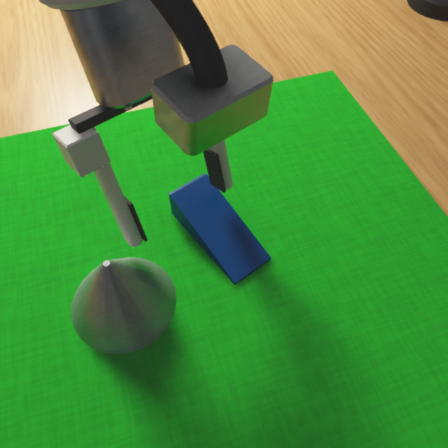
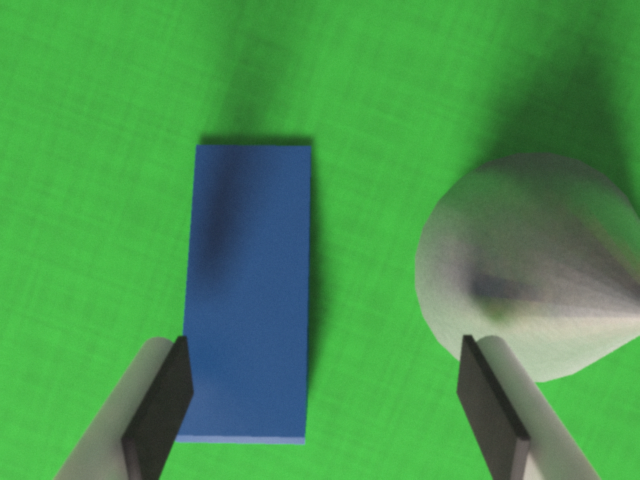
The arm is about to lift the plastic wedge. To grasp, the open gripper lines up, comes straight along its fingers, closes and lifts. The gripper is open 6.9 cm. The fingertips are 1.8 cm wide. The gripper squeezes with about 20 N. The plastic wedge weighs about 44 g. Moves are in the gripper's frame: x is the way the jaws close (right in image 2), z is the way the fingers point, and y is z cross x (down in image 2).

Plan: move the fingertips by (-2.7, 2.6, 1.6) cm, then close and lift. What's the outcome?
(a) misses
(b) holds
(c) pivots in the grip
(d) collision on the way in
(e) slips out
b

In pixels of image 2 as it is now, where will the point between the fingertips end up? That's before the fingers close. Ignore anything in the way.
(238, 404)
